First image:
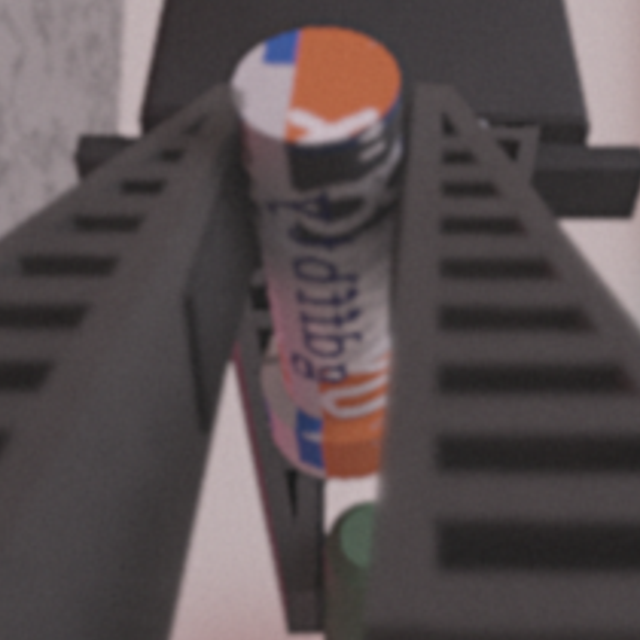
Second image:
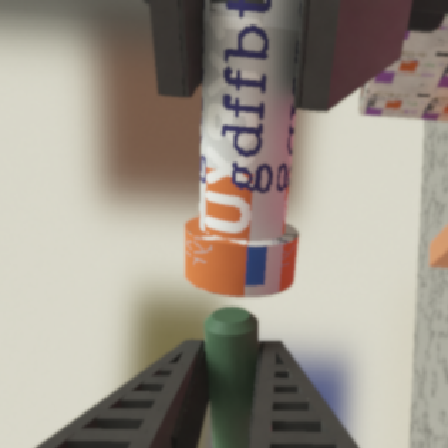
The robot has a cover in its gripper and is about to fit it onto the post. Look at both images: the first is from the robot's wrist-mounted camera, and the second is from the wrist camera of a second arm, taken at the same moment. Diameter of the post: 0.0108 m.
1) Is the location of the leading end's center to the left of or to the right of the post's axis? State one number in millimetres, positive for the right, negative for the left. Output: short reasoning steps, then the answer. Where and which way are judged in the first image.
Leading end at [350, 406], post at [372, 536]
Gap along the axis ≈ 11.7 mm
Pushed straight on, it lands at [348, 461]
Its miss has a component of 29.6 px to the left
Scale that way ≈ 8.58 px/mm
Offset = 29.6 / 8.58 = 3.4 mm
Answer: -3.4

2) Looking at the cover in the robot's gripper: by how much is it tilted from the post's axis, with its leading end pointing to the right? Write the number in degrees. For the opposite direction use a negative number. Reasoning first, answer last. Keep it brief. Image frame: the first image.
Leading end at [350, 406]
50 mm back along its center line: [316, 83]
If it were straight, that would be at [366, 68]
The difference has a component of 48.5 px to the left
At about 12.14 px/mm, that's 48.5 / 12.14 = 4.0 mm
Its rear end leans asin(4.0 / 50) = 5° that way, so its leading end points to the right
Answer: 5

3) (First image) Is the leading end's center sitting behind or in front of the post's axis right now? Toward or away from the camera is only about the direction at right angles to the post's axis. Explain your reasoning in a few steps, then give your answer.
The first image: leading end at [350, 406], post at [372, 536]
The second image: leading end at [239, 277], post at [231, 314]
Let g be the gap along the axis, d the offset away from the first image's camera, and s the offset to the right in the first image
s ≈ -3.5 mm
In the first image it looks 13.5 mm out along the axis: 0.45 g + 0.89 d + 0.02 s = 13.5
In the second image it looks 6.2 mm out along the axis: 0.9 g - 0.43 d + 0.08 s = 6.2
Solving: g = 11.7 mm, d = 9.3 mm
Answer: Behind

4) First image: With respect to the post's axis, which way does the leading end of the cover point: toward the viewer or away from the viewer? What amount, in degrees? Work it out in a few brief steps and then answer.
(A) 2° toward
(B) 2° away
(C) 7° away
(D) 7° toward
If it were straight, the cover would be seen about 33° from end-on
It's seen about 31° from end-on
Its rear end leans 33 - 31 = 2° toward the viewer, so its leading end points away from the viewer
Answer: B
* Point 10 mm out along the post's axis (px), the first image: [376, 491]
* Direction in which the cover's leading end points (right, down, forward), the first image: [-0.01, 0.72, 0.69]
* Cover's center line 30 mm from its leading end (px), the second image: [251, 75]
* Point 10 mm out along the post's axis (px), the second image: [228, 265]
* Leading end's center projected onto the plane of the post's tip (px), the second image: [242, 338]

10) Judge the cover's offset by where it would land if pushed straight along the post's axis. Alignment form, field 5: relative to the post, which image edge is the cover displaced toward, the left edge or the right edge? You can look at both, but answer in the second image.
Right edge

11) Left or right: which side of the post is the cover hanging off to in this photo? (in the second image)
right
